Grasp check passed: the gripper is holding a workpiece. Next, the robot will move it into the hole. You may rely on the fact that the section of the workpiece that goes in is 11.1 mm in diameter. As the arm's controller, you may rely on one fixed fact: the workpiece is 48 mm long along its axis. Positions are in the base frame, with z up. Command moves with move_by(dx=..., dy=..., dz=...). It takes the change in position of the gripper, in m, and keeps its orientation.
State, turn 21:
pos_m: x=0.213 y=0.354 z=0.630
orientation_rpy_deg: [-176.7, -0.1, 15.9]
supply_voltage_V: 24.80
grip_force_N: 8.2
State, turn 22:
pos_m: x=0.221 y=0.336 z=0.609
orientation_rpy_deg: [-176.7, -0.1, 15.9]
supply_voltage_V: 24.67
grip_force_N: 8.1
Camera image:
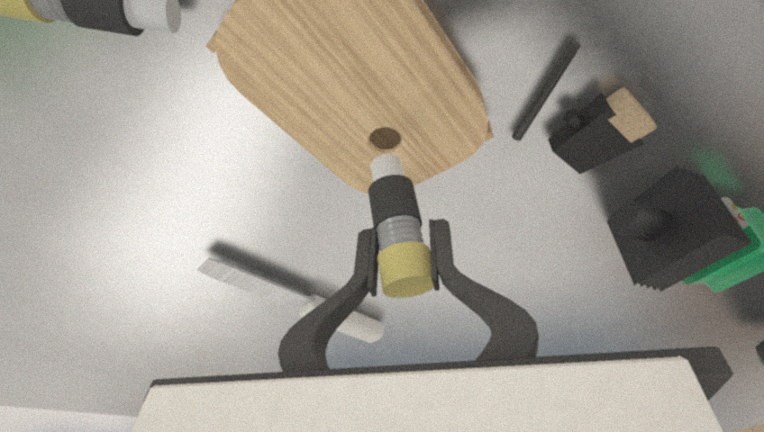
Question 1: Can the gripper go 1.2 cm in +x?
move_by(dx=0.012, dy=0.000, dz=0.000)
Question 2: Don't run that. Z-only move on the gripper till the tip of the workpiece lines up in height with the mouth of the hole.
move_by(dx=0.000, dy=0.000, dz=-0.009)
